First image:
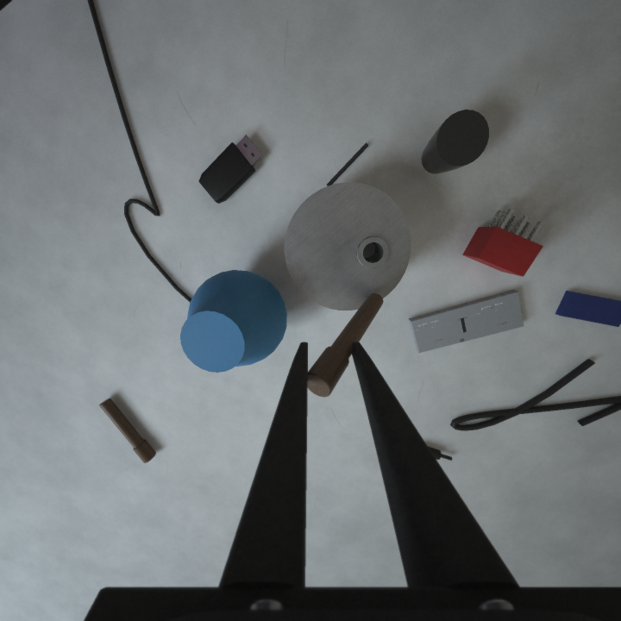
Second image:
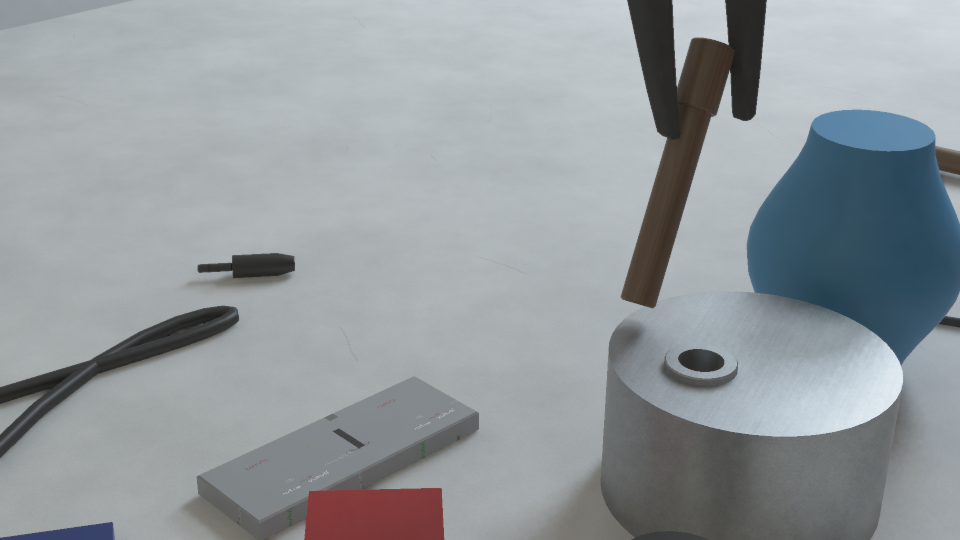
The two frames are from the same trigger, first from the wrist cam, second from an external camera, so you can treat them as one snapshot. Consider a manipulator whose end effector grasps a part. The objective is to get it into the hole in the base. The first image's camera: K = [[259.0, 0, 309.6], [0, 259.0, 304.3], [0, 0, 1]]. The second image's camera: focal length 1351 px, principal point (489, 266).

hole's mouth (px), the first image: (373, 252)
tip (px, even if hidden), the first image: (375, 300)
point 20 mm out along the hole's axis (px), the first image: (377, 255)
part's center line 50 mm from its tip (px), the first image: (346, 342)
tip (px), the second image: (637, 303)
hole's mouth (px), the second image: (701, 360)
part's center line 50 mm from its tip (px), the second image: (682, 149)
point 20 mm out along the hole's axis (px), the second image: (707, 299)
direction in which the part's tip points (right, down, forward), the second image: [-0.28, 0.96, -0.01]
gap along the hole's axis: 4.1 mm
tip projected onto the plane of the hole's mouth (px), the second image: (636, 315)
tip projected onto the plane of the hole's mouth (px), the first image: (374, 298)

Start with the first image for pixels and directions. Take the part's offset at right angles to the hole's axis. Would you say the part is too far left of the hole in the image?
No

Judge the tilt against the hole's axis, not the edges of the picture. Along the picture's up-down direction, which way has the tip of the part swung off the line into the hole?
Upward

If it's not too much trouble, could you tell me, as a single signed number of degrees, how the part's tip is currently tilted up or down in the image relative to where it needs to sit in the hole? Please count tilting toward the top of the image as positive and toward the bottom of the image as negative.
+16°

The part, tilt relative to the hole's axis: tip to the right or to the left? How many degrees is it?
right, 25 degrees

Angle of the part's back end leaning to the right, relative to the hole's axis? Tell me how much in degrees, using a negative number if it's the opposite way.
-25

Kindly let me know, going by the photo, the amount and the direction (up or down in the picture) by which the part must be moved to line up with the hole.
Up, 31.8 mm

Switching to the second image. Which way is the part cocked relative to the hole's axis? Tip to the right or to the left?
left

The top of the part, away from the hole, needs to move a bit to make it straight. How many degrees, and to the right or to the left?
11° to the left

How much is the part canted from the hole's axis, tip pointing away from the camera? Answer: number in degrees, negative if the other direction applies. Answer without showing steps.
-28

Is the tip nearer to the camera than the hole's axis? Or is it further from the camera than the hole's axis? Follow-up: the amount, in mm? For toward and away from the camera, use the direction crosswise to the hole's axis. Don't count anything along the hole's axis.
further, 24.5 mm
